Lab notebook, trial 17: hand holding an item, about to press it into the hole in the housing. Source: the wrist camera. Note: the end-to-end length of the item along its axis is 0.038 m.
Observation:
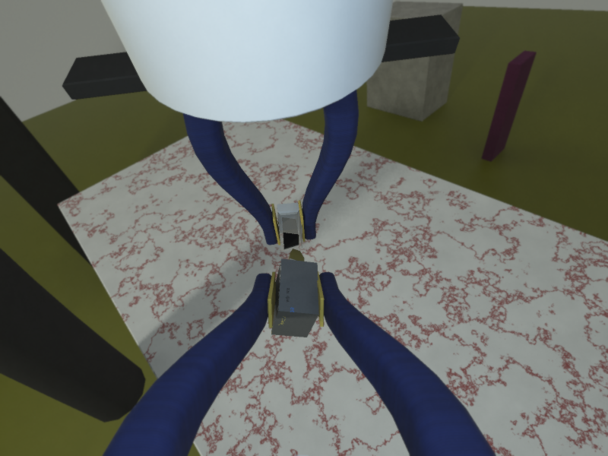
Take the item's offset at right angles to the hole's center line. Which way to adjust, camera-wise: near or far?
Far.
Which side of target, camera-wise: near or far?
Near.
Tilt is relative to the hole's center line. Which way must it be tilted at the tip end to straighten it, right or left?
left
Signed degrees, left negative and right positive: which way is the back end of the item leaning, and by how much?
-7.6°
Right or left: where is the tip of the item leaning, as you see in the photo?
right
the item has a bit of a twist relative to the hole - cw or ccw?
cw
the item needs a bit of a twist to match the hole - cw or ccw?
ccw
